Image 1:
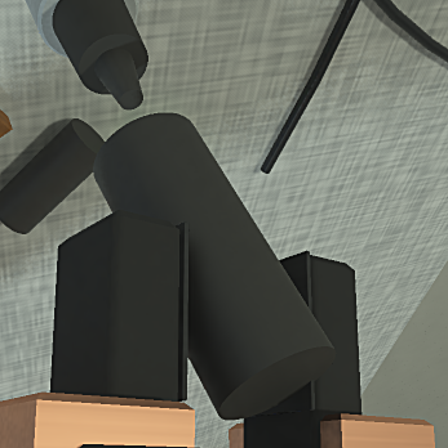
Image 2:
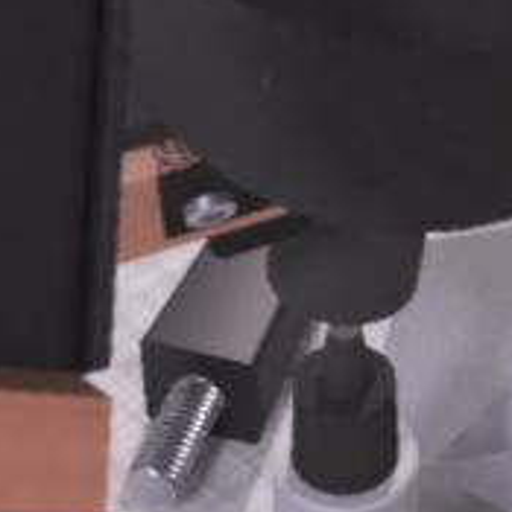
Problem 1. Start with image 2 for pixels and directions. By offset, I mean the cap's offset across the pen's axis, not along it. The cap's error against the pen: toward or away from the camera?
Toward

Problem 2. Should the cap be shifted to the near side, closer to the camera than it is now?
No

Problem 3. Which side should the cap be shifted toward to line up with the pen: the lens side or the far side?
the far side

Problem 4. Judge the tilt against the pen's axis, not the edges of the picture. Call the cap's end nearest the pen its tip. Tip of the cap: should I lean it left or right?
Right.

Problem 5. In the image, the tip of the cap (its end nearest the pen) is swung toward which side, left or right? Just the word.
left
